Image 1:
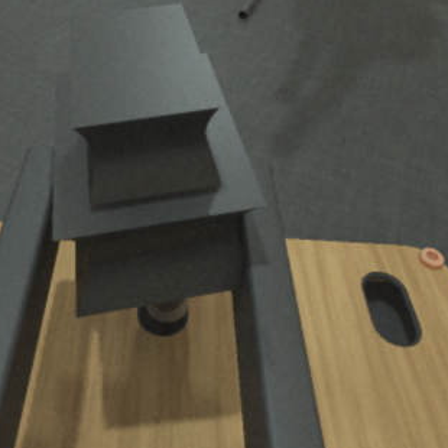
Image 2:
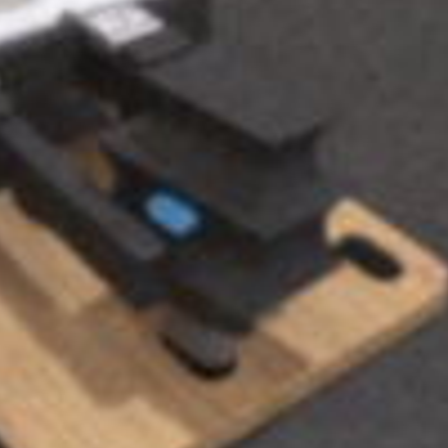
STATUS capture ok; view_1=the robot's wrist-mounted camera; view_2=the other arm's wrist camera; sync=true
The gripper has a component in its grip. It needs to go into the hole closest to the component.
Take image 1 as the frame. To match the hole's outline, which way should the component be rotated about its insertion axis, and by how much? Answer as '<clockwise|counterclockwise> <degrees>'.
clockwise 9.2
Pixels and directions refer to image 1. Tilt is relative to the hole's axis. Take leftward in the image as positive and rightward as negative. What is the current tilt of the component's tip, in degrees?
-8.5°
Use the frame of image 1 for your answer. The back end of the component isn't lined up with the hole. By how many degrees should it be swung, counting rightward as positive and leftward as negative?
+8.5°
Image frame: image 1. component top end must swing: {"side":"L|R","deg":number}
{"side":"R","deg":8.5}
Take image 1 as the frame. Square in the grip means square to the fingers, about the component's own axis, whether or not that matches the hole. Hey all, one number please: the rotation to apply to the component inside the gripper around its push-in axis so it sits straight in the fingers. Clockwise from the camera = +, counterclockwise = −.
9.2°
